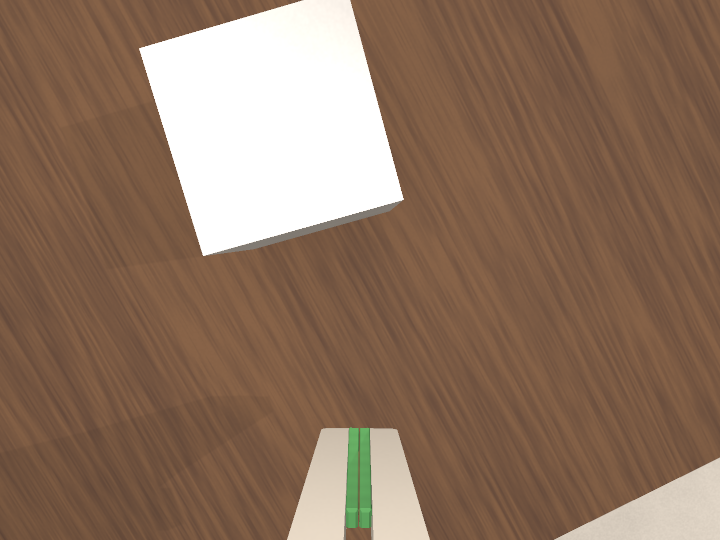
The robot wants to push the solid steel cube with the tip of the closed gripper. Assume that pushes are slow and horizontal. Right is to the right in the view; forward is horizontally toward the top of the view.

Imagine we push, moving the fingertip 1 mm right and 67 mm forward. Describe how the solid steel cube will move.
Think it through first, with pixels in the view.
The push goes from (359, 434) to (361, 142).
In the view, it goes mostly up.
The center of mass is at (290, 146). Projected to the push's height, it's at (280, 134).
The push's line passes right of the center of mass.
Pushing up, right of the center of mass, turns it counterclockwise.
Answer: It slides, and turns counterclockwise by about 25° (seen from above).
